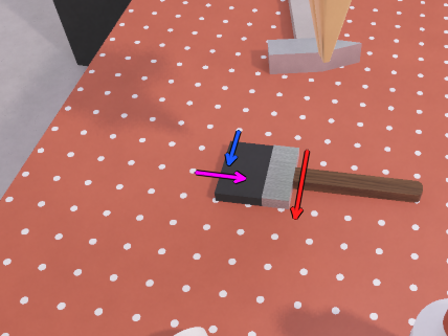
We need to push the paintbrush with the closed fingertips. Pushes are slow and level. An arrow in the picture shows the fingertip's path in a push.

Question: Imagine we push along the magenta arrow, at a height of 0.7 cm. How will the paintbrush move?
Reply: It slides along with almost no turn.
